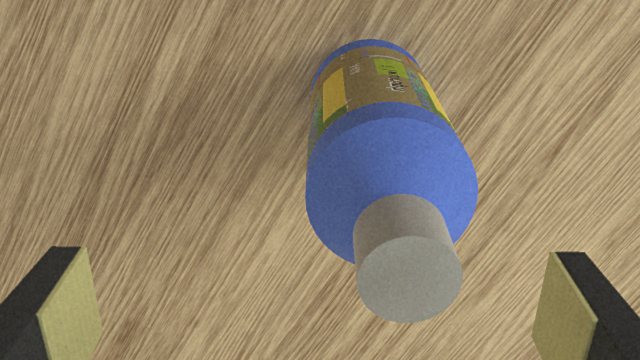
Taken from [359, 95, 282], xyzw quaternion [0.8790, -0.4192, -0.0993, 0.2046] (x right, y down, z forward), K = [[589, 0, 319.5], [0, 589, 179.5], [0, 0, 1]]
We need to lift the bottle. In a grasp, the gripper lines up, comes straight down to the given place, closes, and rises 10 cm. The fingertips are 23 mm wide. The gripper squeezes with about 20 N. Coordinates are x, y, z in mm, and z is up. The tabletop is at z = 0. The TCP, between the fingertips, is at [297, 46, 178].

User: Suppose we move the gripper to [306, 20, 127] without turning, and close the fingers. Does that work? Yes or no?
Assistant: Yes

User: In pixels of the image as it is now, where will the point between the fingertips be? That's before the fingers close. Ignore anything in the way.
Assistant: [403, 215]

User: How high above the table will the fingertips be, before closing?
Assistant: 127 mm
